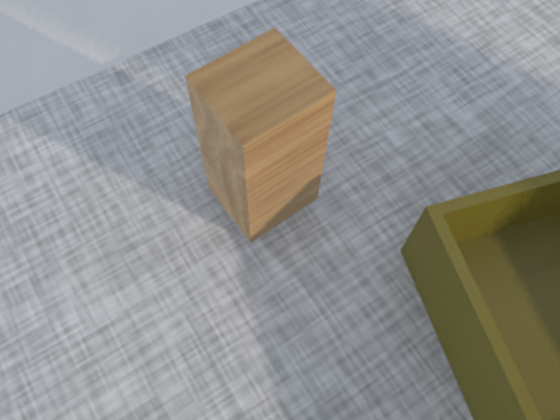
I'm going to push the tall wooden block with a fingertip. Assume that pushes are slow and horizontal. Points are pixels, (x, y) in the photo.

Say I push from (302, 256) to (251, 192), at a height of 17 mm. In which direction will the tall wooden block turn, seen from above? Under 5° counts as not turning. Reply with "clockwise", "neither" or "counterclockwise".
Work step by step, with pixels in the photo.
In the photo, it goes mostly up.
The center of mass is at (261, 146). Projected to the push's height, it's at (262, 172).
The push's line passes left of the center of mass.
Pushing up, left of the center of mass, turns it clockwise.
Answer: clockwise
